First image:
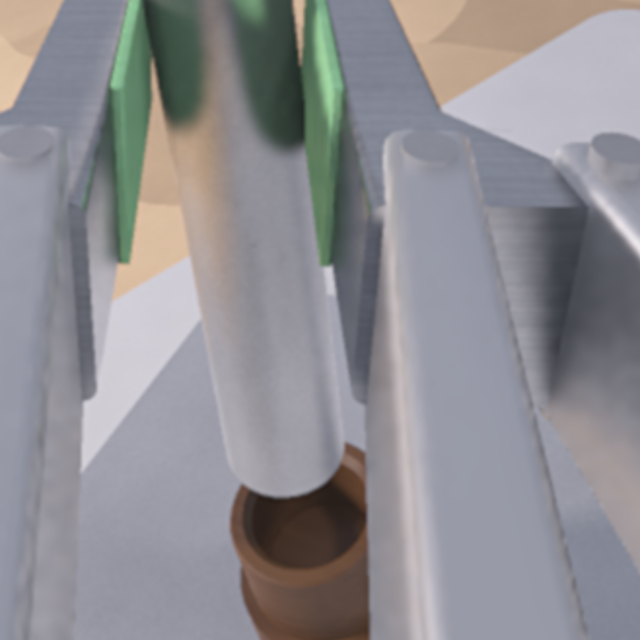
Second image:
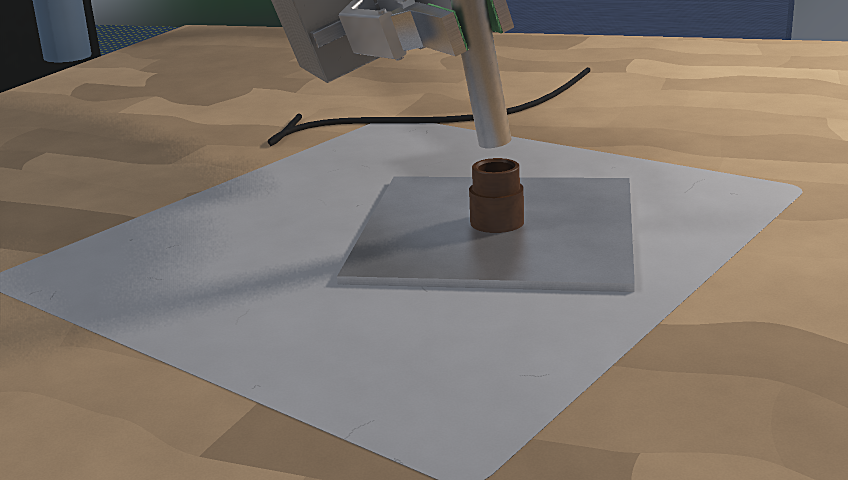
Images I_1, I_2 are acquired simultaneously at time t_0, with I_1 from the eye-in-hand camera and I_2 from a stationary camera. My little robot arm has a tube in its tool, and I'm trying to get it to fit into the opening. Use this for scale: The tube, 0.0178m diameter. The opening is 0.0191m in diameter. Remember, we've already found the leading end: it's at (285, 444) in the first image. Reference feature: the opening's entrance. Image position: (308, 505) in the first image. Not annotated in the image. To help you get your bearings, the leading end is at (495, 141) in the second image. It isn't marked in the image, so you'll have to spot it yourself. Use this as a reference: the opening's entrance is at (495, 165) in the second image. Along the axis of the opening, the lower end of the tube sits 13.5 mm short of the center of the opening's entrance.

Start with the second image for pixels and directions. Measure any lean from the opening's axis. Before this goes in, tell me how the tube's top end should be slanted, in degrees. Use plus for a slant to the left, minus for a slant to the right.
-8°
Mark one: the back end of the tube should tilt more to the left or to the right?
right
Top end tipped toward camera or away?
toward
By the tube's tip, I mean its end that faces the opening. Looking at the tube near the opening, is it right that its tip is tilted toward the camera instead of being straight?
No
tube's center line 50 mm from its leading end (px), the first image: (243, 170)
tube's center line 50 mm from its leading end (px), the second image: (478, 52)
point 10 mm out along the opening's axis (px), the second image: (495, 147)
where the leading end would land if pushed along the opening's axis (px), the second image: (495, 165)
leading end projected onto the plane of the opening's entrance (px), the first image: (307, 505)
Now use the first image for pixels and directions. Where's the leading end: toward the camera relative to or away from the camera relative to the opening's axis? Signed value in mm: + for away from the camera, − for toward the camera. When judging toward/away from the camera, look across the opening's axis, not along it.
0.1
